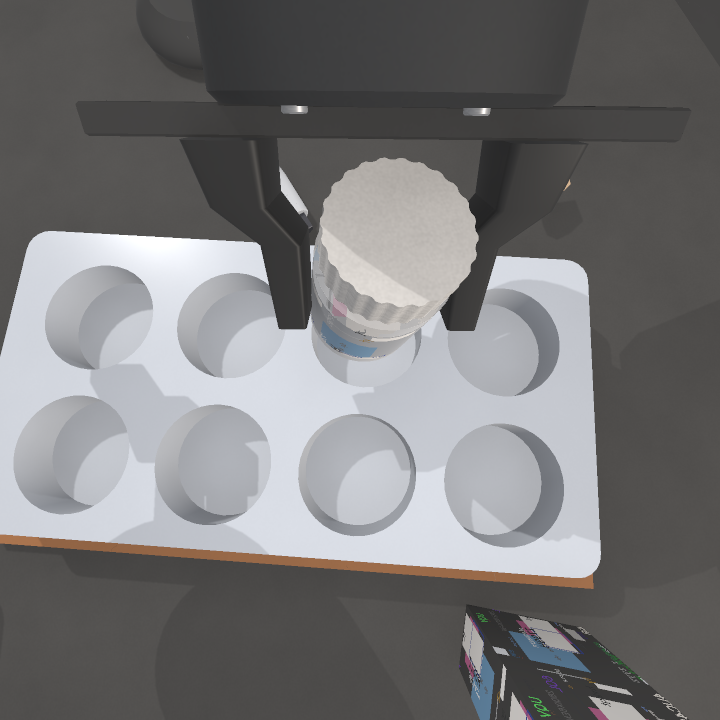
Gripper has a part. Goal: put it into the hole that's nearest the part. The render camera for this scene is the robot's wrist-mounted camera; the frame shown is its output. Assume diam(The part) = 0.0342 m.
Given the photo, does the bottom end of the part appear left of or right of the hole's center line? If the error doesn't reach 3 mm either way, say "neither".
neither
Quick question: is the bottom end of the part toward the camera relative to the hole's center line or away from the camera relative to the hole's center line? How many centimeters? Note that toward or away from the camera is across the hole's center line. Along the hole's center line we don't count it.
Away, 0.03 cm
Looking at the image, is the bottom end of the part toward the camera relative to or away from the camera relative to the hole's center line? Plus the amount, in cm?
Away, 0.03 cm
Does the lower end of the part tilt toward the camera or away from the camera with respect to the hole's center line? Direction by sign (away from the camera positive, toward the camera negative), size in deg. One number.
0
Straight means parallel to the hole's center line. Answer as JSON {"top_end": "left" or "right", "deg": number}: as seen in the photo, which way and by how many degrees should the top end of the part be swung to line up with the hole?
{"top_end": "left", "deg": 9}
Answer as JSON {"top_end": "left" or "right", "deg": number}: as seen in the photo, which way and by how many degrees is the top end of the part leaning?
{"top_end": "right", "deg": 9}
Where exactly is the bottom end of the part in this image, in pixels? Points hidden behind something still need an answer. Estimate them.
(361, 312)
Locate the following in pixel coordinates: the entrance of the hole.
(366, 332)
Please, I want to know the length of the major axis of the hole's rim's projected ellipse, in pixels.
110 px
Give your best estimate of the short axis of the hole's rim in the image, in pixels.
106 px
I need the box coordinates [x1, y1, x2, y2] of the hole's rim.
[311, 280, 421, 387]
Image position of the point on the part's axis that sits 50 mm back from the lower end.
(396, 239)
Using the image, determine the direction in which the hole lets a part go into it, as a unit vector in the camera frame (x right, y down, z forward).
[0.01, 0.19, 0.98]
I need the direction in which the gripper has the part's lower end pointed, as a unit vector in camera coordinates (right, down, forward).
[-0.14, 0.19, 0.97]
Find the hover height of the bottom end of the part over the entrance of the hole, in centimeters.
2.44 cm
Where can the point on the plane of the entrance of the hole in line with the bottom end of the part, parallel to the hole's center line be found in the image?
(362, 331)
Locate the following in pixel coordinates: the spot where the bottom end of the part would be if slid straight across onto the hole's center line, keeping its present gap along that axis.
(366, 313)
